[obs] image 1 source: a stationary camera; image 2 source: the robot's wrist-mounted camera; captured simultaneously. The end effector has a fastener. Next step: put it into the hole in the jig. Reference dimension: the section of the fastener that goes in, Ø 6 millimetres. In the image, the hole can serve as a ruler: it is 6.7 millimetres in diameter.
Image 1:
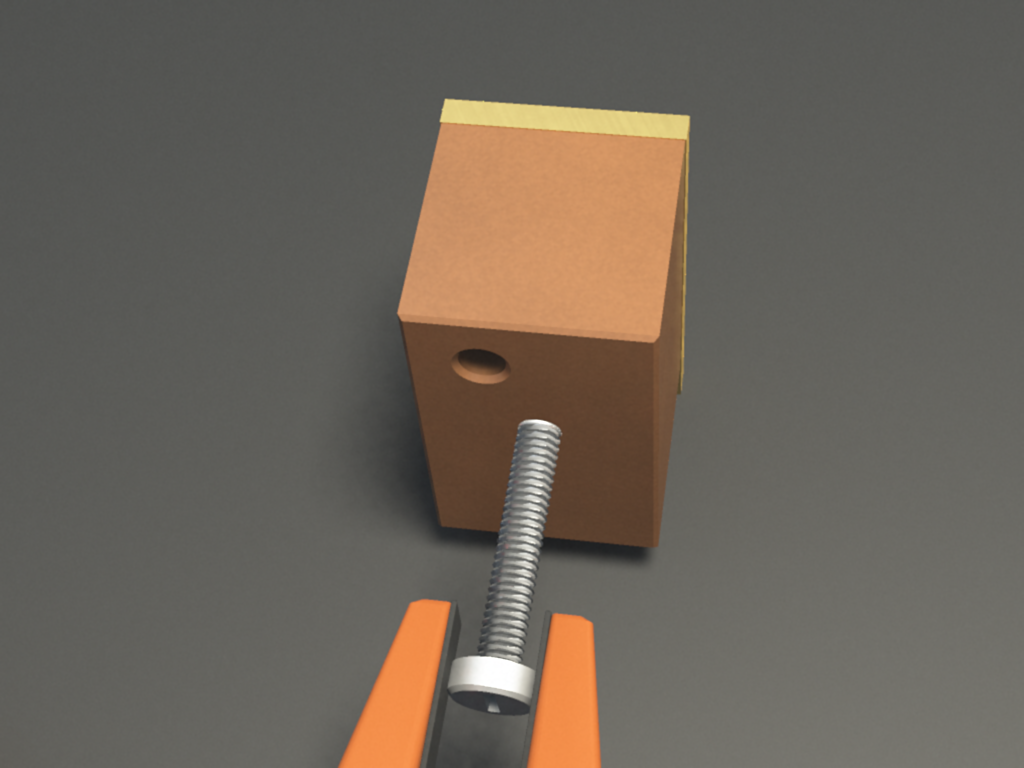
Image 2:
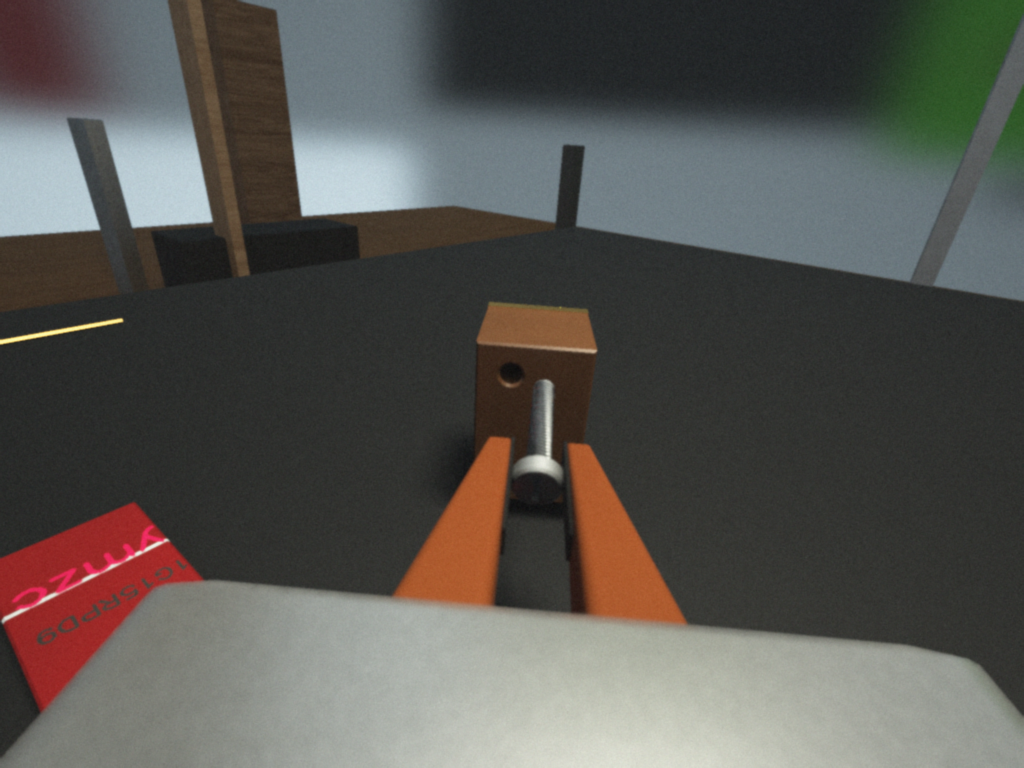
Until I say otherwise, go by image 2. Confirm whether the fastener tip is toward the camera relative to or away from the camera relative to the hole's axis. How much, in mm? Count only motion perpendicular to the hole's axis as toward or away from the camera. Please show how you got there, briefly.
Image 2: tip at (544,388), hole at (511,375)
Image 1: tip at (540,428), hole at (481,366)
Let g be the gap along the axis, d the offset away from image 2's camera, and s the offset to the right in image 2
s ≈ 9.7 mm
In image 2 it looks 2.2 mm out along the axis: 0.43 g + 0.9 d - 0.07 s = 2.2
In image 1 it looks 6.6 mm out along the axis: 0.83 g + 0.54 d - 0.11 s = 6.6
Solving: g = 10.4 mm, d = -1.8 mm
Final answer: toward, 1.8 mm

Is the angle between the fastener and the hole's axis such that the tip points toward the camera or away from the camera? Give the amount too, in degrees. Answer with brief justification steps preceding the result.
If it were straight, the fastener would be seen about 26° from end-on
It's seen about 35° from end-on
Its rear end leans 35 - 26 = 9° away from the camera, so its tip points toward the camera
Final answer: toward, 9 degrees

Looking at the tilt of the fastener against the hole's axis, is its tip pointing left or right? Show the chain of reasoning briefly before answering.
Tip at (544,388)
30 mm back along its center line: (538,463)
If it were straight, that would be at (543,448)
The difference has a component of 4.0 px left
At about 4.48 px/mm, that's 4.0 / 4.48 = 0.9 mm
Its rear end leans asin(0.9 / 30) = 2° that way, so its tip points right
Final answer: right
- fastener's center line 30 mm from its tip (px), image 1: (501,645)
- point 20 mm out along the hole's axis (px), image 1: (456,491)
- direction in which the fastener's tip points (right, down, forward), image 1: [0.17, -0.89, 0.41]
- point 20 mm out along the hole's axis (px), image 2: (506,407)
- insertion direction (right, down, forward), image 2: [0.06, -0.44, 0.90]
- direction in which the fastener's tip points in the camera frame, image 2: [0.10, -0.56, 0.82]
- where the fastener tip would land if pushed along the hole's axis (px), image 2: (544,372)
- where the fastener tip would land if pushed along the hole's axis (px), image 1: (550,366)
